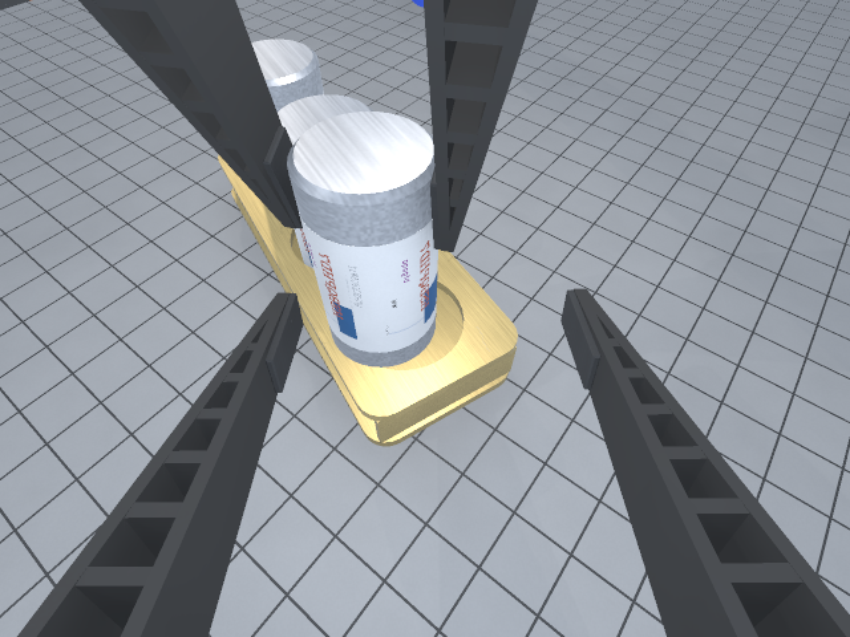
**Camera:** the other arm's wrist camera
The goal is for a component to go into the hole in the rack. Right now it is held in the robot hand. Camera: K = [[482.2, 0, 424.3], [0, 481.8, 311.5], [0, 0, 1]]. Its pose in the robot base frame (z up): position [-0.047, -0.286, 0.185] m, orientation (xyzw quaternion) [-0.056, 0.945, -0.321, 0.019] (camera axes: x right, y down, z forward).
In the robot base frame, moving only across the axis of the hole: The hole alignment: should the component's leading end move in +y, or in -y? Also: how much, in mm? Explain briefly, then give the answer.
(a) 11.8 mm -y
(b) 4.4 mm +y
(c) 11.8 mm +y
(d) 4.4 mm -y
Move right ≈ 8.3 mm, along [-0.97, -0.22, 0.00]
Move away from the camera ≈ 2.7 mm, along [0.22, -0.97, 0.00]
y: 8.3 × -0.22 + 2.7 × -0.97 = -4.4 mm
Answer: d
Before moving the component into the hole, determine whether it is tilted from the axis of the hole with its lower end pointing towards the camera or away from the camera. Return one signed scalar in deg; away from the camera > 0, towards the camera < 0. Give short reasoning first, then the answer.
If it were straight, the component would be seen about 36° from end-on
It's seen about 36° from end-on
Its upper end leans 36 - 36 = 0°
Answer: 0
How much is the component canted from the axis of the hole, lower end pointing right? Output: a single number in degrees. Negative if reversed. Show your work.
Lower end at (383, 325)
50 mm back along its center line: (373, 233)
If it were straight, that would be at (373, 233)
The difference has a component of 0.0 px right
At about 3.13 px/mm, that's 0.0 / 3.13 = 0.0 mm
Its upper end leans asin(0.0 / 50) = 0° that way
Answer: 0
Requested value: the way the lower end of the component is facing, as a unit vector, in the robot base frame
[0.00, 0.00, -1.00]
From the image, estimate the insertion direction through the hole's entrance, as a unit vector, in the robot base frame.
[0.00, 0.00, -1.00]
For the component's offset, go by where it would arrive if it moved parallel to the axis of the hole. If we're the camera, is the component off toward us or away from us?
toward us
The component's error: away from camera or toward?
Toward the camera.
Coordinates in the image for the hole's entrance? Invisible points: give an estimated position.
(403, 318)
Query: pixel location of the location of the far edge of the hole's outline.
(399, 273)
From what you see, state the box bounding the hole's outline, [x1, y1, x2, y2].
[343, 273, 463, 369]
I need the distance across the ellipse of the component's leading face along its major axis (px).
94
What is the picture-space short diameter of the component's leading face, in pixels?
75
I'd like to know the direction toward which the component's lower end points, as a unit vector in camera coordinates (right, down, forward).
[0.00, 0.61, 0.79]
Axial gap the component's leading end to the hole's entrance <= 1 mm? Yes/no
yes
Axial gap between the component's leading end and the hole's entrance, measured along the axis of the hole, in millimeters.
0.2 mm
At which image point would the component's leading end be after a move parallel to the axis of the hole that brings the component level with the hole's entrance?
(383, 325)
